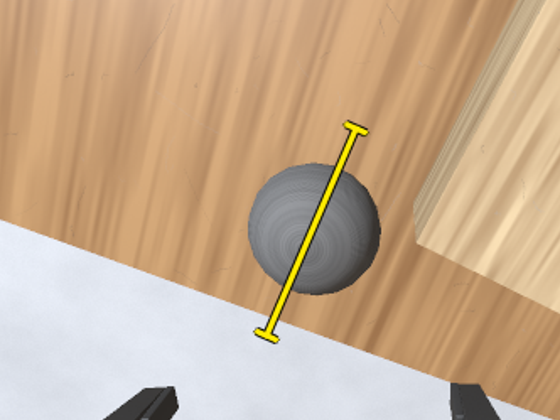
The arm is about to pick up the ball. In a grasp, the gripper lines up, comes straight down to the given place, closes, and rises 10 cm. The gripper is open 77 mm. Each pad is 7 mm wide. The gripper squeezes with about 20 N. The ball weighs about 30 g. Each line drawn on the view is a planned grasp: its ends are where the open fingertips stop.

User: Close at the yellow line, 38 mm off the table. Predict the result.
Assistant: It slips out of the fingers as they lift.
